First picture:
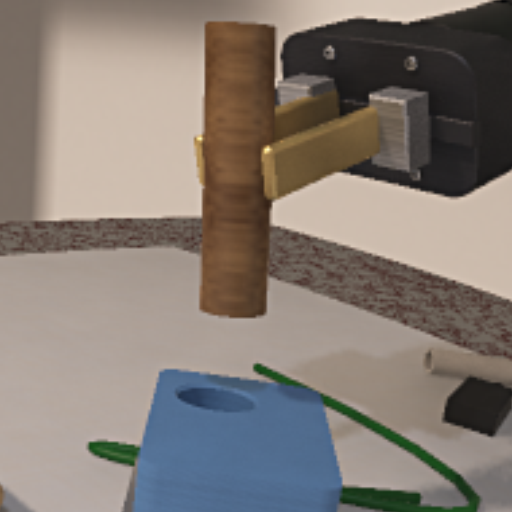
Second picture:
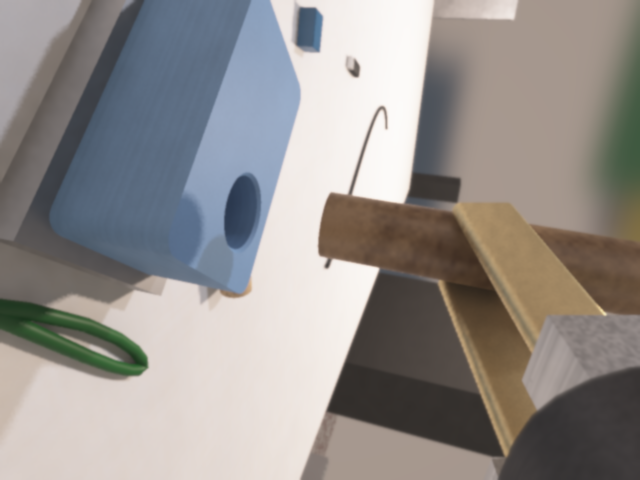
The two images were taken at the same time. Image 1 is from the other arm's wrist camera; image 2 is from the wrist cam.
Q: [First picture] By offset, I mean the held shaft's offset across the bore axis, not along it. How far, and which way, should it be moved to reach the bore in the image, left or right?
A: 2 mm left
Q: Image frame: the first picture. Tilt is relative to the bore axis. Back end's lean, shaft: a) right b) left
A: b
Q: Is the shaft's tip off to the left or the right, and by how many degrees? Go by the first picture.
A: The right, 4°
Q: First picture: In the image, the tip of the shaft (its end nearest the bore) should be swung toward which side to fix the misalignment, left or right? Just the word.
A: left
